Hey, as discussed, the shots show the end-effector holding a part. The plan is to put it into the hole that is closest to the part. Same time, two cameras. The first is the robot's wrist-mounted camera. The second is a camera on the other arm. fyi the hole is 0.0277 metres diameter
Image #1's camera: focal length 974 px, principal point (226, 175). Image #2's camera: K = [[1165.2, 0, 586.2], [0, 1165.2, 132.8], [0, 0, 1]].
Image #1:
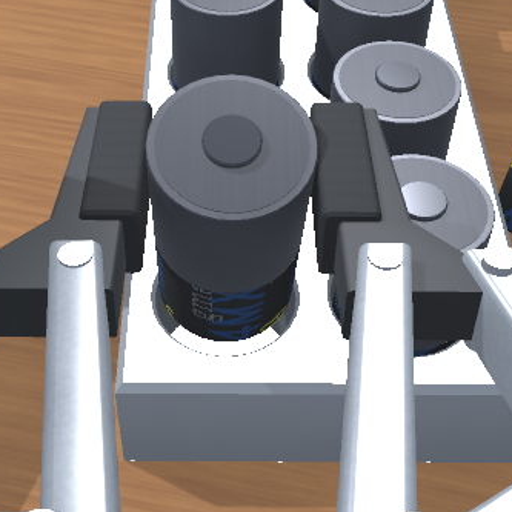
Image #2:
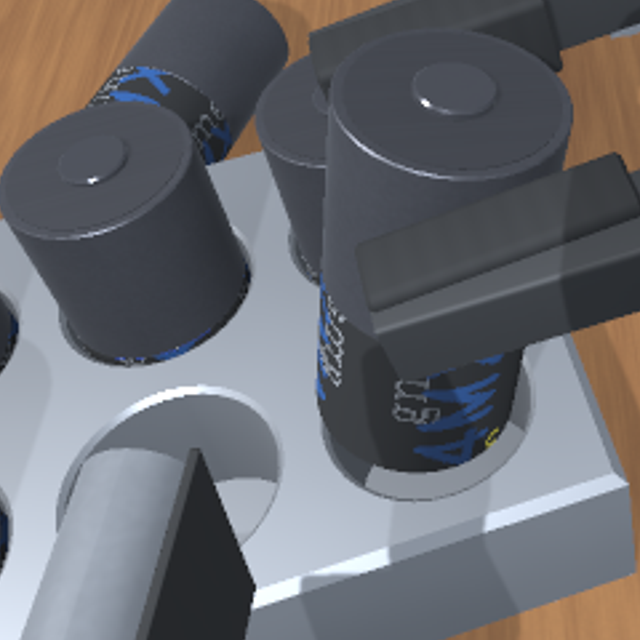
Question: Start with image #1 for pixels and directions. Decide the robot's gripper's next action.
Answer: Swing the part's tail end 15° to the far side, pivoting on its tip. Move the part 1.2 mm to the near side. Then guide it straight in.
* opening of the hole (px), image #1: (225, 294)
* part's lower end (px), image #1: (225, 279)
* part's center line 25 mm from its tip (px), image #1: (228, 220)
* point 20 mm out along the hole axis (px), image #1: (226, 226)
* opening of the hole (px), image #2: (428, 402)
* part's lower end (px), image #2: (416, 390)
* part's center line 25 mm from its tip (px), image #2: (433, 259)
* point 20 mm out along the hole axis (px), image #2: (402, 311)
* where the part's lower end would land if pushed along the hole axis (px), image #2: (420, 404)
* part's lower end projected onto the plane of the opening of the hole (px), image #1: (225, 289)
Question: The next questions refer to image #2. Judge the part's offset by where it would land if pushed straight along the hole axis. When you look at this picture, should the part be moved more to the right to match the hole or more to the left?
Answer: right
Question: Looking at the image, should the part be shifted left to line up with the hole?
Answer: No
